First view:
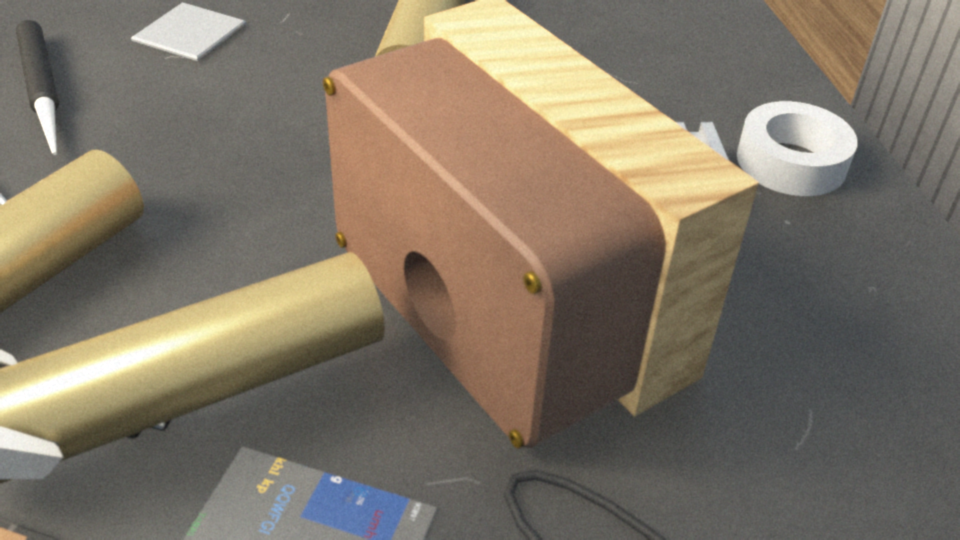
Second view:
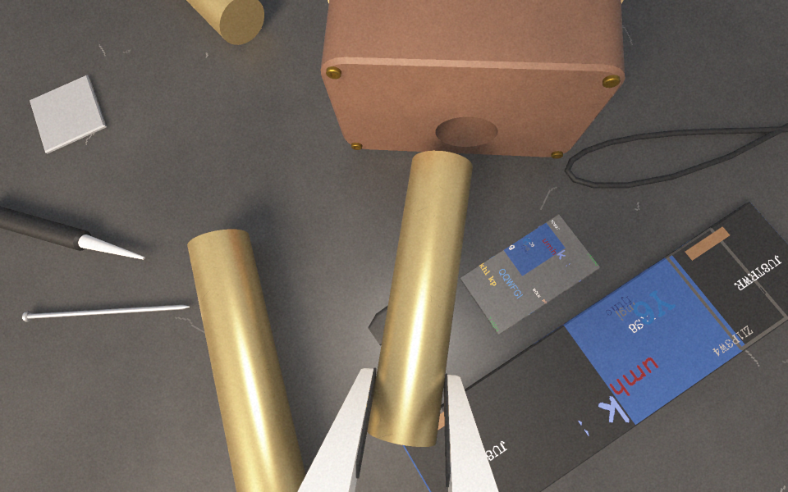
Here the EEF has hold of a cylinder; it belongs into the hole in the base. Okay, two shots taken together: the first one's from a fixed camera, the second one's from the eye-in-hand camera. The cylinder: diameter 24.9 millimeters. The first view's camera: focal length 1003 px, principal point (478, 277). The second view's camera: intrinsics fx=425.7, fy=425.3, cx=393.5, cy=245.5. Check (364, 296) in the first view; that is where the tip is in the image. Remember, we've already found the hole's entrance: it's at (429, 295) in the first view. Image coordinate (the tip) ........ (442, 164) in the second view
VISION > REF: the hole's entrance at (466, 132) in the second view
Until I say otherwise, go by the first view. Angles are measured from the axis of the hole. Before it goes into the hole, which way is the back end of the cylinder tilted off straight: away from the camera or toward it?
The back end is tilted 3° away from the camera.
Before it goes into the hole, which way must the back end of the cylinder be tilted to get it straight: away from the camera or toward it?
The back end must be tilted 3° toward the camera.
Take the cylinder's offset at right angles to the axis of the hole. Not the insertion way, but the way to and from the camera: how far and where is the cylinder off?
6.3 mm too far from the camera
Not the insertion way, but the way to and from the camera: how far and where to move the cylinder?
6.3 mm closer to the camera
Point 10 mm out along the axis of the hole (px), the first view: (396, 310)
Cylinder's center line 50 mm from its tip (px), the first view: (178, 362)
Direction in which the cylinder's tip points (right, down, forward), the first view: [0.87, -0.32, 0.38]
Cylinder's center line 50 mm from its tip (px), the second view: (424, 284)
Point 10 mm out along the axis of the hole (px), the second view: (465, 155)
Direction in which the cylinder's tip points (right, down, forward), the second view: [0.16, -0.96, 0.21]
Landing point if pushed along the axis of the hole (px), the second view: (443, 132)
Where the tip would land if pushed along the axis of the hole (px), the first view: (410, 276)
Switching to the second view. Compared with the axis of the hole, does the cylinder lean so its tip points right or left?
Right
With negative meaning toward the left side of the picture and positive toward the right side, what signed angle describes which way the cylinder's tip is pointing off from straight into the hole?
+5°
